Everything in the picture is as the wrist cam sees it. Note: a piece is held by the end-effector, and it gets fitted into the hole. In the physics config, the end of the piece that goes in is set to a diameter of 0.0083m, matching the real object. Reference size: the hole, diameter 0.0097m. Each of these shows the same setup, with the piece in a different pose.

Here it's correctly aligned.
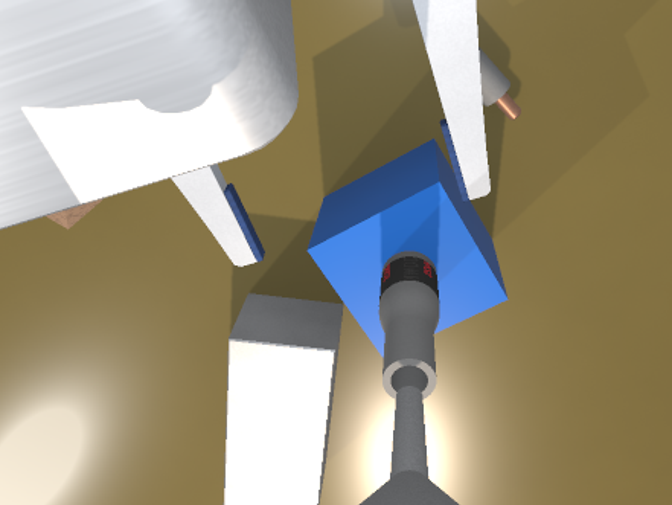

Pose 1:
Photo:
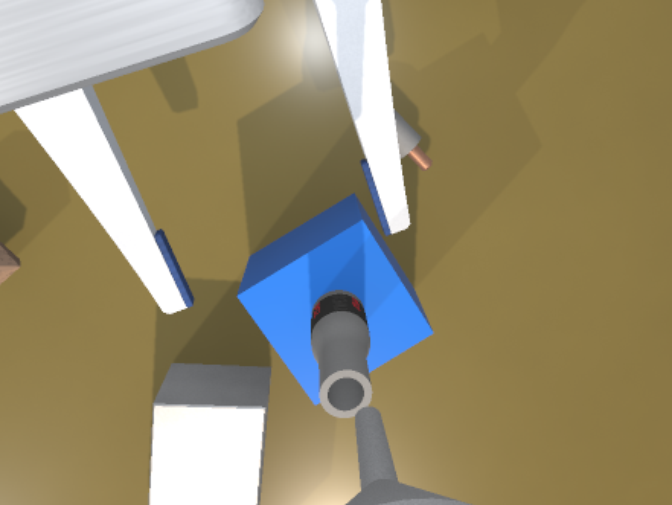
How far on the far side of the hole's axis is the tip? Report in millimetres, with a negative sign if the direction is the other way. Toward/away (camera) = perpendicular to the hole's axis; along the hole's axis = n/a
1
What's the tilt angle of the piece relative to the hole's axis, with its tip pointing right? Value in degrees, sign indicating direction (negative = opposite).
-1
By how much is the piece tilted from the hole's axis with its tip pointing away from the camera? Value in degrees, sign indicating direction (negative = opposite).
-4
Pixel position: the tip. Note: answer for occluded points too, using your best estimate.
[367, 418]
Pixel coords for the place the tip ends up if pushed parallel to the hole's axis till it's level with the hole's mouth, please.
[364, 395]
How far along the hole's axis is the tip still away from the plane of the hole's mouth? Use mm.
11 mm

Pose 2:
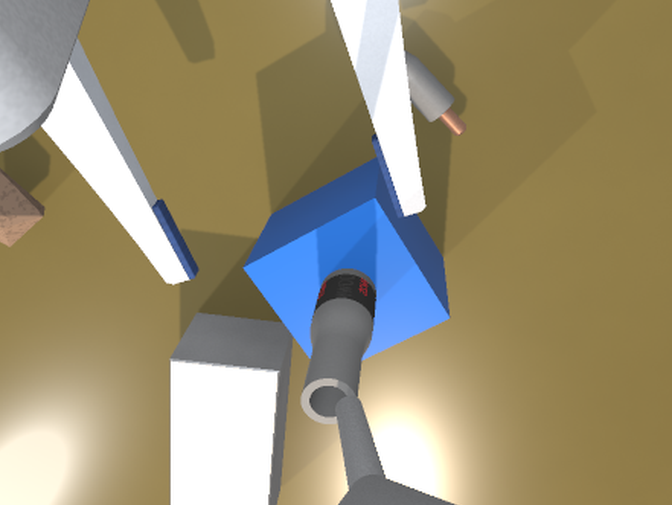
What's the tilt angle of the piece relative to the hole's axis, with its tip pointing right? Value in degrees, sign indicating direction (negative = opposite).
-14
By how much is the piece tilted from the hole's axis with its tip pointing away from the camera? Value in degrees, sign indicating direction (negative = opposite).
3
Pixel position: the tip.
[348, 407]
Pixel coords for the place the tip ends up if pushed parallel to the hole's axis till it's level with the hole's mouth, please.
[349, 403]
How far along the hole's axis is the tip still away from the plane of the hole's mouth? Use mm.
1 mm

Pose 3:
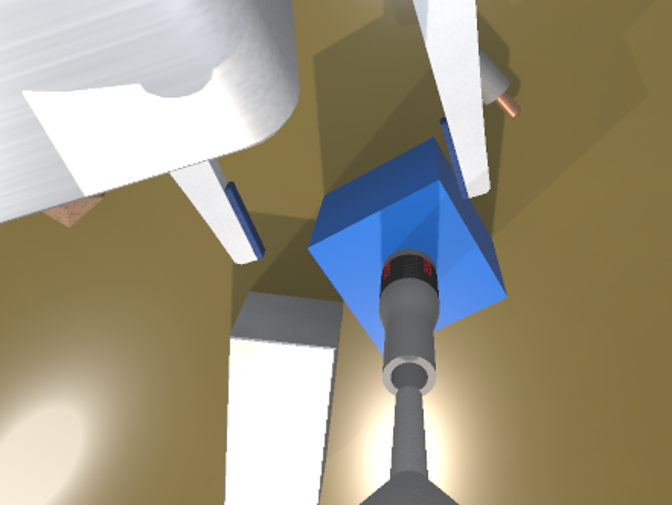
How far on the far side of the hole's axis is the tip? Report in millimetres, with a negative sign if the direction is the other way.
0
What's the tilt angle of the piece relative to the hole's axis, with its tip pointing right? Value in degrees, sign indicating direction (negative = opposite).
0
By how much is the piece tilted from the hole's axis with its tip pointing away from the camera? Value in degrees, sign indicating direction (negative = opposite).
0
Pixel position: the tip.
[408, 397]
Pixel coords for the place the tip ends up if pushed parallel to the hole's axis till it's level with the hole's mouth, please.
[409, 378]
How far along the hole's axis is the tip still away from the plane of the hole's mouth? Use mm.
7 mm

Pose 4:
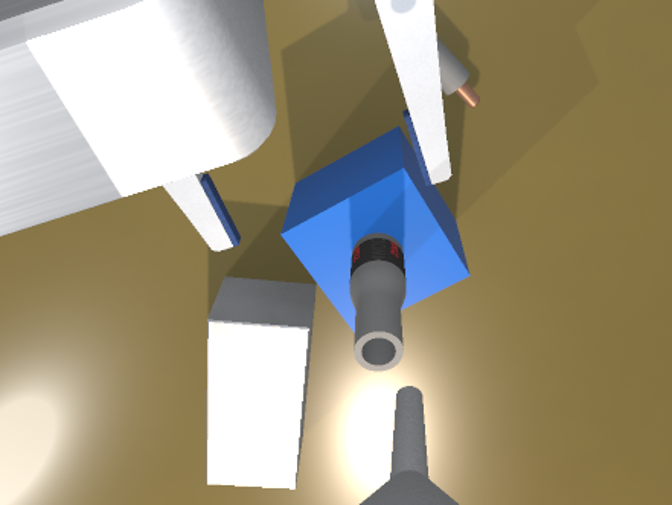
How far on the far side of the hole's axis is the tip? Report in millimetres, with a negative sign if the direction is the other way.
-3
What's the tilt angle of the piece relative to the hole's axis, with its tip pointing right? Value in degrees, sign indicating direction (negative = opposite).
3
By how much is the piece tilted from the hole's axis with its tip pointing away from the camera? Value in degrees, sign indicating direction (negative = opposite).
2
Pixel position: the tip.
[409, 396]
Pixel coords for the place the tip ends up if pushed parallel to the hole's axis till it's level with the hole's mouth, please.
[405, 341]
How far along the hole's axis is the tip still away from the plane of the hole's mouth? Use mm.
22 mm

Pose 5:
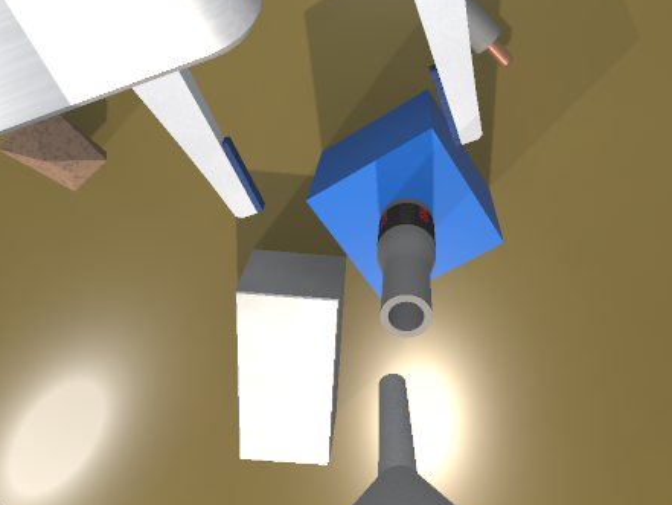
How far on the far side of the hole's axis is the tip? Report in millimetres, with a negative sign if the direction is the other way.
7
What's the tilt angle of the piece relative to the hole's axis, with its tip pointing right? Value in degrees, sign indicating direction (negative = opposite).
-4
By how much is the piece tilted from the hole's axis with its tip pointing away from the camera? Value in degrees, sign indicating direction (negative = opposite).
-2
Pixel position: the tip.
[392, 383]
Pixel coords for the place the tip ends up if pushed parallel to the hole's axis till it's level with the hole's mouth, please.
[393, 336]
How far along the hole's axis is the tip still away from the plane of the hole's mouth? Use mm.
18 mm

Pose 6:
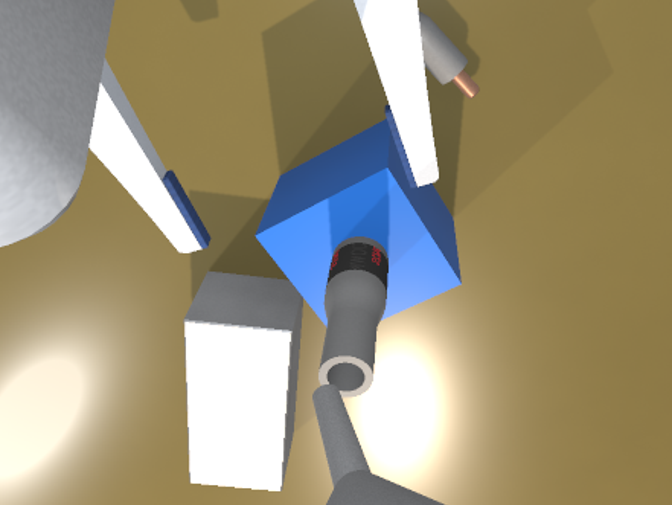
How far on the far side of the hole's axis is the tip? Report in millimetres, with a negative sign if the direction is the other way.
0
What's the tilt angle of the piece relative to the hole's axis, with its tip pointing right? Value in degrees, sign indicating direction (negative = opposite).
-19
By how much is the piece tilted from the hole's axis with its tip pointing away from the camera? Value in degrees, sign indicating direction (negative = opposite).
4
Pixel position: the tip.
[325, 394]
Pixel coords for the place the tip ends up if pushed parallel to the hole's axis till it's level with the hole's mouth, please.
[329, 373]
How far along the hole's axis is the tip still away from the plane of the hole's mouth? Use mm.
7 mm

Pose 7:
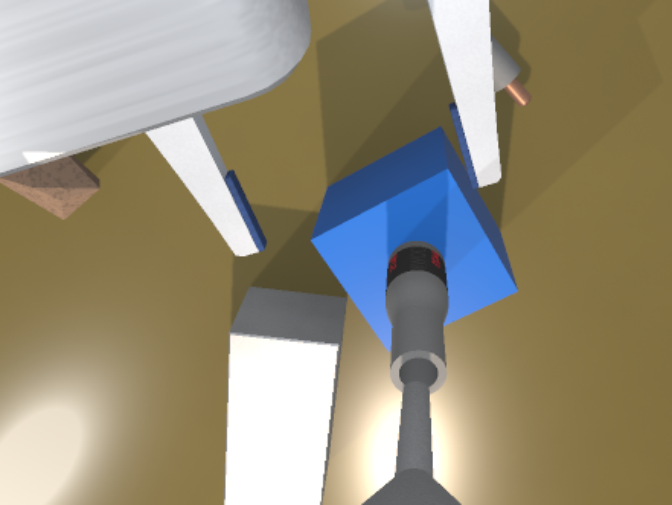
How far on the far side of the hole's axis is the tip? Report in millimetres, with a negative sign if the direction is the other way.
5
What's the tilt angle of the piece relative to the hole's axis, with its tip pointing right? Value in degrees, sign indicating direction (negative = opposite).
2
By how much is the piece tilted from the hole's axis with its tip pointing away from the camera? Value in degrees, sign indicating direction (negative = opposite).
-2
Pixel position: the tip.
[416, 391]
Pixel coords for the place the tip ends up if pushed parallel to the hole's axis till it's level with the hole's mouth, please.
[416, 389]
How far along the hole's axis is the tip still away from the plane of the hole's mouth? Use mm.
1 mm
